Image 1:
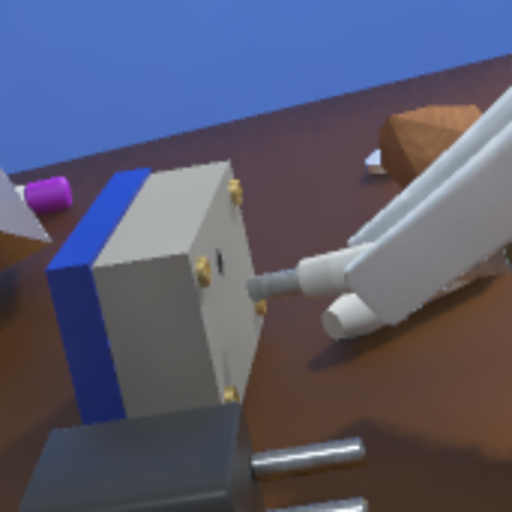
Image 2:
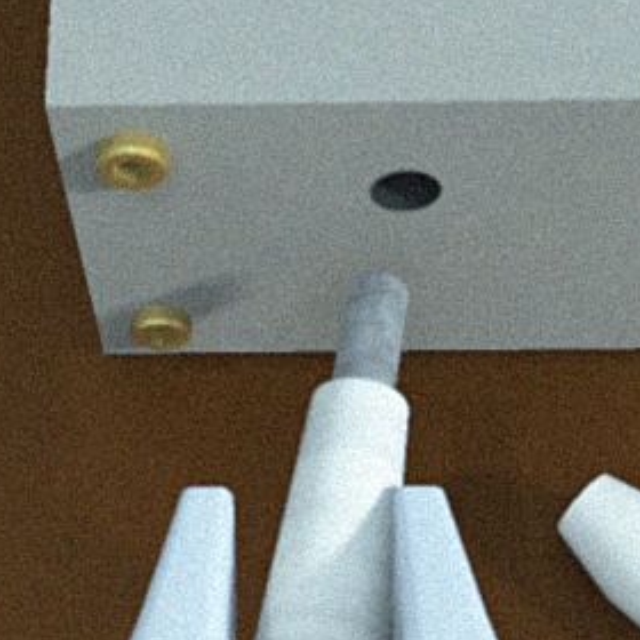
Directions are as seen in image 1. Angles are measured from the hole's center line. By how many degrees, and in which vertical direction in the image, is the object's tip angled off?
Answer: 2° down
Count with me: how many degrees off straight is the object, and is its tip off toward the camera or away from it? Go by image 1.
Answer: 10 degrees, away from the camera.
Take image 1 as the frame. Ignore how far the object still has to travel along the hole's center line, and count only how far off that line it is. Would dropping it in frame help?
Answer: No
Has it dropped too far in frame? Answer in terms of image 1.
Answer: Yes
